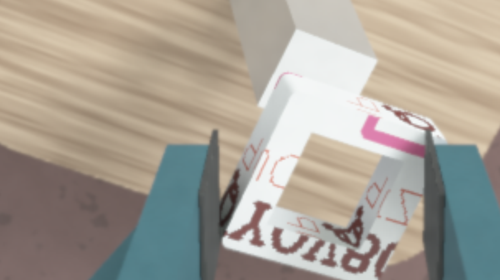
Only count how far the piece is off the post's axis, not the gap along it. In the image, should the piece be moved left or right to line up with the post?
Right
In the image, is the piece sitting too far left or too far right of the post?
Left
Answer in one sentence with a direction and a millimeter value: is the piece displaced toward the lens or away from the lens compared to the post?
It is displaced 1 mm toward the lens.
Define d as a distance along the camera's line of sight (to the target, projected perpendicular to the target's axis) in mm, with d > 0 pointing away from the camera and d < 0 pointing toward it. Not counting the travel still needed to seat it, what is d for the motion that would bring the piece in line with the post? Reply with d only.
1
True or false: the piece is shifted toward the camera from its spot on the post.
True
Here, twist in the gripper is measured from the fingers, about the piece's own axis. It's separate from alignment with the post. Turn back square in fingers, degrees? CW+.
-26°
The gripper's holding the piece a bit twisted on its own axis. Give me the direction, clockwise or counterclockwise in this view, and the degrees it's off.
Clockwise, 26°
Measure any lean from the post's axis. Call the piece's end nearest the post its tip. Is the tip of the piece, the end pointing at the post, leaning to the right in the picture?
No
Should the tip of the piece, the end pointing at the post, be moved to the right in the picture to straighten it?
Yes
